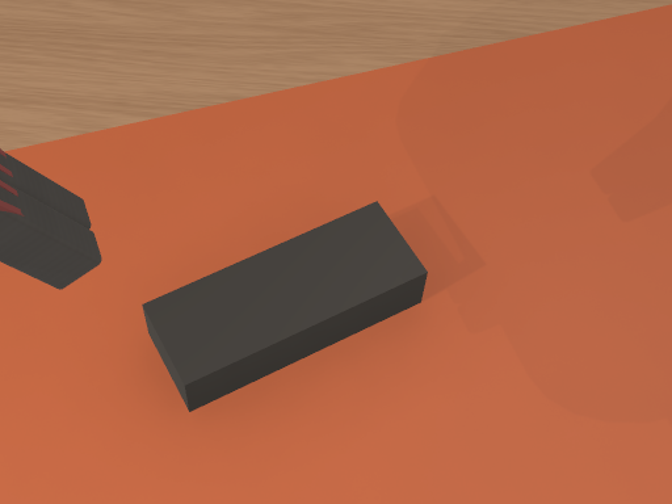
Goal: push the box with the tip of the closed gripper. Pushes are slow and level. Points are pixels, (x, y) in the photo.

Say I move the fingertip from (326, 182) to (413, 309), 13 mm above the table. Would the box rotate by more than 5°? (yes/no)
yes
